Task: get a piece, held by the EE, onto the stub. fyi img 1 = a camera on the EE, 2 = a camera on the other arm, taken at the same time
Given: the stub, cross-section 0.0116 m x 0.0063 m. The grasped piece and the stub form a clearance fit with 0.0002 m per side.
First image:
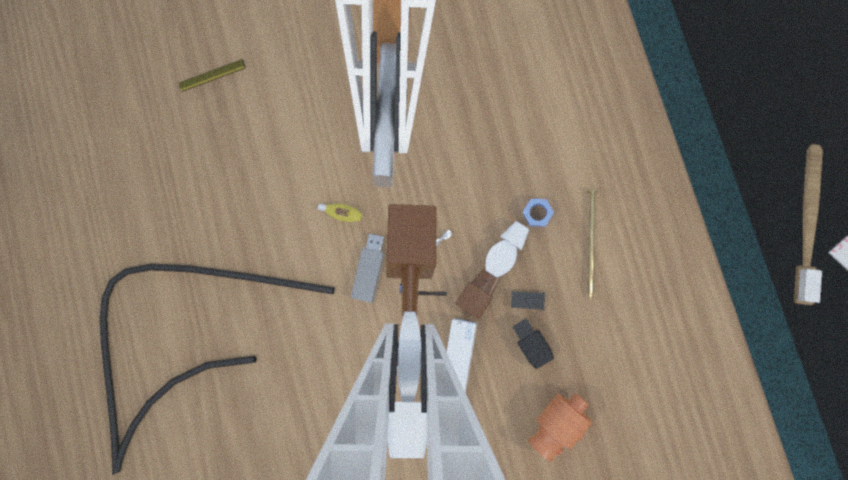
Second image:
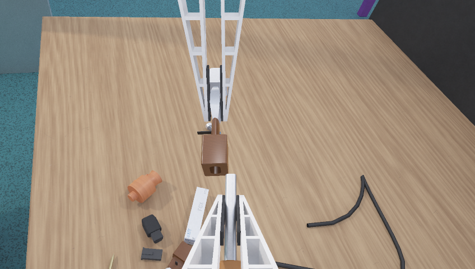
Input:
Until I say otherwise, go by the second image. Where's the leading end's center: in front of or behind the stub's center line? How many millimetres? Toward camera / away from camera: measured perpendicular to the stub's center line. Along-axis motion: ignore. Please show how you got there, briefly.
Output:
The second image: leading end at (215, 170), stub at (230, 177)
The first image: leading end at (411, 215), stub at (382, 181)
Let g be the gap along the axis, d the offset away from the second image's camera, and s the offset to the right in the second image
s ≈ -9.4 mm
In the second image it looks 4.6 mm out along the axis: 0.92 g - 0.39 d - 0.01 s = 4.6
In the first image it looks 10.6 mm out along the axis: 0.94 g + 0.33 d + 0.03 s = 10.6
Solving: g = 8.6 mm, d = 8.6 mm
So: 8.6 mm behind
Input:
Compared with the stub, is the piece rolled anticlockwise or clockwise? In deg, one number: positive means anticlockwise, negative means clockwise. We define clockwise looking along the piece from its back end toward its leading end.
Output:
-2
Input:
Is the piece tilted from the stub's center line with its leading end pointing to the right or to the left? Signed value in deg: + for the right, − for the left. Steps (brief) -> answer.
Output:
Leading end at (215, 170)
50 mm back along its center line: (215, 102)
If it were straight, that would be at (217, 104)
The difference has a component of 1.7 px to the left
At about 1.45 px/mm, that's 1.7 / 1.45 = 1.2 mm
Its back end leans asin(1.2 / 50) = 1° that way, so its leading end points to the right
So: 1
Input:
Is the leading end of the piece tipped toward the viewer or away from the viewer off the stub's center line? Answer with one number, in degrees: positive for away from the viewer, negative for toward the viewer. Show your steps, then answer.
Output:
Leading end at (215, 170)
50 mm back along its center line: (215, 102)
If it were straight, that would be at (217, 104)
The difference has a component of 2.3 px toward the viewer
At about 0.86 px/mm, that's 2.3 / 0.86 = 2.7 mm
Its back end leans asin(2.7 / 50) = 3° that way, so its leading end points away from the viewer
So: 3
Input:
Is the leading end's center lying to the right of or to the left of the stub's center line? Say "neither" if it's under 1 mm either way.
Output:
left
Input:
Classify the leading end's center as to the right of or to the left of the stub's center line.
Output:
left
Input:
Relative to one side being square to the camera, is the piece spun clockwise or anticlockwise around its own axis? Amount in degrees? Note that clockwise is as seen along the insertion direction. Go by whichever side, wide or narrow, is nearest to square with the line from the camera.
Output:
5 deg clockwise
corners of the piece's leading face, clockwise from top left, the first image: (388, 203), (437, 205), (431, 225), (387, 224)
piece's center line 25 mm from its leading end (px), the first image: (409, 288)
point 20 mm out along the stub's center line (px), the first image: (379, 241)
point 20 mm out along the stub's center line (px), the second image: (231, 147)
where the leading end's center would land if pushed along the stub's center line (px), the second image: (214, 183)
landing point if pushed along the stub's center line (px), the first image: (412, 190)
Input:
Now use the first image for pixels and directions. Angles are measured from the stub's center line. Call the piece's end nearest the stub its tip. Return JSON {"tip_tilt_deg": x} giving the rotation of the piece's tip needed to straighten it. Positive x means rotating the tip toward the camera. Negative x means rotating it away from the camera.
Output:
{"tip_tilt_deg": 3}
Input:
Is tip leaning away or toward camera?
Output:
away
